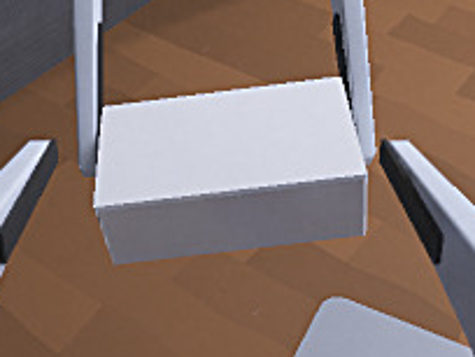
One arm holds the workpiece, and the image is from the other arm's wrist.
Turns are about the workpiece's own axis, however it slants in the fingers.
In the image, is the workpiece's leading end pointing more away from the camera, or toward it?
toward
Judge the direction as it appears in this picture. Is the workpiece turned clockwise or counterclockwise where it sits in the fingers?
counterclockwise
